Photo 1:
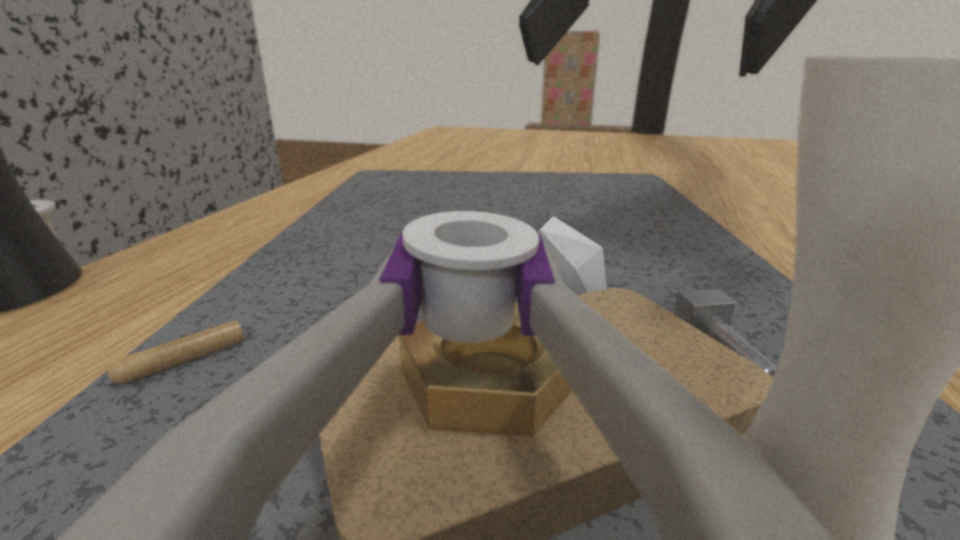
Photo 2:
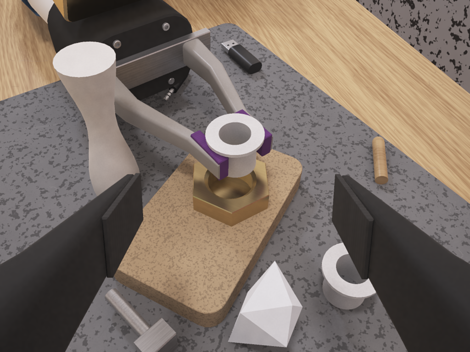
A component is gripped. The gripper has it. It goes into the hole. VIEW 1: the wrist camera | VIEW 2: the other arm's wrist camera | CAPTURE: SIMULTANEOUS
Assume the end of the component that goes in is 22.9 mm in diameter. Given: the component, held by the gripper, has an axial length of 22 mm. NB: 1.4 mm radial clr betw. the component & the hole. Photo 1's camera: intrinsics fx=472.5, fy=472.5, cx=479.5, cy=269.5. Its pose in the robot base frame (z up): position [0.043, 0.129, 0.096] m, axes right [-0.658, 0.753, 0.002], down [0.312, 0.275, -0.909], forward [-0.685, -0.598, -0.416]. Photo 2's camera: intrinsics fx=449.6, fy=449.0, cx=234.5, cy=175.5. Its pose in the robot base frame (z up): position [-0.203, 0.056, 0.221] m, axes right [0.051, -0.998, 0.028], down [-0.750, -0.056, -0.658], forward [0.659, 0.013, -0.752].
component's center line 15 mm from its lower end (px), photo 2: [235, 143]
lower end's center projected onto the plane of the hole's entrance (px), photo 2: [235, 171]
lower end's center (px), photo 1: [467, 316]
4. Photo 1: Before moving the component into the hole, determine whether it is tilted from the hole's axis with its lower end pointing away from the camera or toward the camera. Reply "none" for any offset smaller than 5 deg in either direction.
none
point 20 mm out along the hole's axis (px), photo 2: [231, 154]
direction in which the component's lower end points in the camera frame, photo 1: [-0.05, 0.90, 0.43]
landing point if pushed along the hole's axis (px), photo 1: [468, 344]
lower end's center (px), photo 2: [235, 161]
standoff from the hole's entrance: 8.2 mm
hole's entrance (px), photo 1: [489, 338]
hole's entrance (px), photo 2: [230, 178]
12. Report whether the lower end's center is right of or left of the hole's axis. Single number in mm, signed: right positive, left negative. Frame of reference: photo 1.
-5.5
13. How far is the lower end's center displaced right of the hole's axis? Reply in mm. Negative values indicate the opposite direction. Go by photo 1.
-5.5
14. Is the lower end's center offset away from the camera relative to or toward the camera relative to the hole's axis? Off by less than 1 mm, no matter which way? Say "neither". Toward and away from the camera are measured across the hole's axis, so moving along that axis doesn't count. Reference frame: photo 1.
toward
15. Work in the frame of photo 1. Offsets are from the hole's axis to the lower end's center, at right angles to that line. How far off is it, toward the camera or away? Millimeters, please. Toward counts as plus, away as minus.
+2.6 mm
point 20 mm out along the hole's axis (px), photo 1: [489, 269]
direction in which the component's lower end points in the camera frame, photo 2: [0.01, 0.65, 0.76]
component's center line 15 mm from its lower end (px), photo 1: [469, 261]
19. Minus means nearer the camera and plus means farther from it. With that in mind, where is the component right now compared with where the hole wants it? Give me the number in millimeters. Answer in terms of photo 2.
+5.5 mm
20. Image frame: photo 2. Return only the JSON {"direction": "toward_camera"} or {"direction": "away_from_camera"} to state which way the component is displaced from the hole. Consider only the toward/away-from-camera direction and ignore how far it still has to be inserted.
{"direction": "away_from_camera"}
